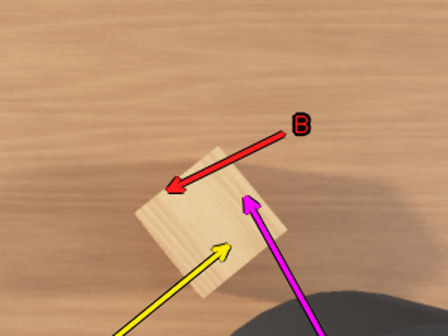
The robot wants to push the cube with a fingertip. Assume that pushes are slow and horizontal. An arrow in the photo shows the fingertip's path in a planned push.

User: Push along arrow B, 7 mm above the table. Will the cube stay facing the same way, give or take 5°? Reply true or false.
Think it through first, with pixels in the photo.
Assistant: The push goes from (282, 134) to (169, 189).
In the photo, it goes mostly left.
The center of mass is at (205, 222).
The push's line passes above the center of mass.
Pushing left, above the center of mass, turns it counterclockwise.
Answer: false
